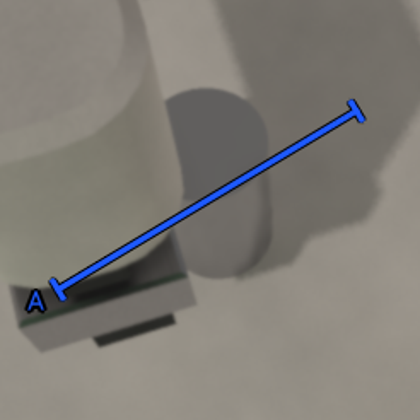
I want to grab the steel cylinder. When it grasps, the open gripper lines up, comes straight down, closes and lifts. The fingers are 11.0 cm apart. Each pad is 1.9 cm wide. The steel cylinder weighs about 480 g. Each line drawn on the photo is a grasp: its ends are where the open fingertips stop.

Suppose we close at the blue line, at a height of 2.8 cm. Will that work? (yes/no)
yes
